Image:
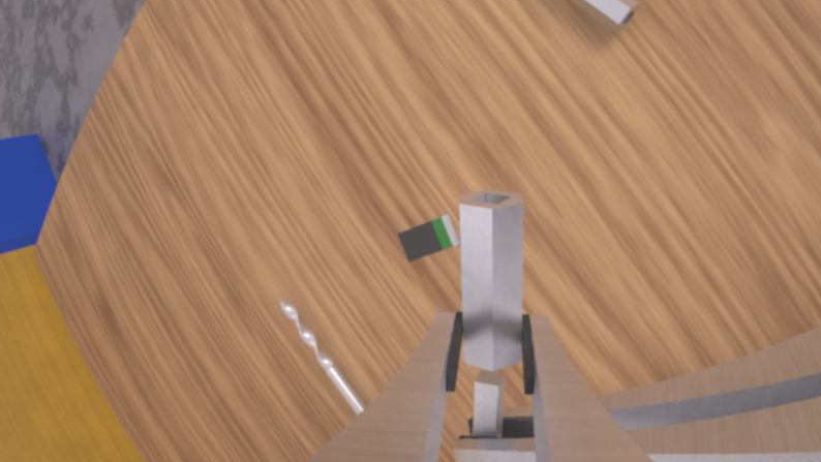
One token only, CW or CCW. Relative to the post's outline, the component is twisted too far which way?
CW

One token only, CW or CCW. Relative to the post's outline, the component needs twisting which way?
CCW

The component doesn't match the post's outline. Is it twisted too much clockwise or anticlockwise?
clockwise

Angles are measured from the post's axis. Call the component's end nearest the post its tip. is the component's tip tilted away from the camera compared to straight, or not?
yes

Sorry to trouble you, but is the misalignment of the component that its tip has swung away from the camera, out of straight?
Yes

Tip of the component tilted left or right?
Right

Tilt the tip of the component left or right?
Left

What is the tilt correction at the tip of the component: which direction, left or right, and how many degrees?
Left, 2°

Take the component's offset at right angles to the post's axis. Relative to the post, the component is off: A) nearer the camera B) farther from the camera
B

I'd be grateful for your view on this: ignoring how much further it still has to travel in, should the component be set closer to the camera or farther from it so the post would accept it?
closer

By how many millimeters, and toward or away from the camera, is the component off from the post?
1.3 mm away from the camera.
